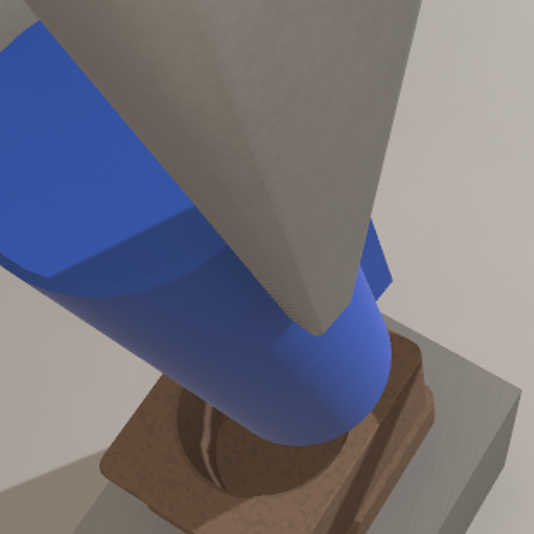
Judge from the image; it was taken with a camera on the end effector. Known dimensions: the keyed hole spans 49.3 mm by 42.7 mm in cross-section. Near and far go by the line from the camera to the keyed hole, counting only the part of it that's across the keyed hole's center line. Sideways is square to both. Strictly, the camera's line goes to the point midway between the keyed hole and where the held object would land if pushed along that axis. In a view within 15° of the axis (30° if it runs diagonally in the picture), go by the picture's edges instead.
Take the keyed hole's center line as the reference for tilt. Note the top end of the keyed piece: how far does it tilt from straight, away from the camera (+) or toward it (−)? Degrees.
-2°
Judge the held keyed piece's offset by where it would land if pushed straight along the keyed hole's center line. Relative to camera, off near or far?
Far
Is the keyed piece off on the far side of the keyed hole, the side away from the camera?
Yes
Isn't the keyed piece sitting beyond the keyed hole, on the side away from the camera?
Yes
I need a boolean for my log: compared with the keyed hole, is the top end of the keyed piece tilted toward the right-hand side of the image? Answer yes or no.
no
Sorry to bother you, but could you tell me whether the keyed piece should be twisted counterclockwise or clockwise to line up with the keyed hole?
Counterclockwise
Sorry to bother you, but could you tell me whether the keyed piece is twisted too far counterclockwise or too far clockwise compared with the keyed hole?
Clockwise
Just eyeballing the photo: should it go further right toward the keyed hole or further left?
It should go further left.
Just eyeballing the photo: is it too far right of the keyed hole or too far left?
It's too far right.
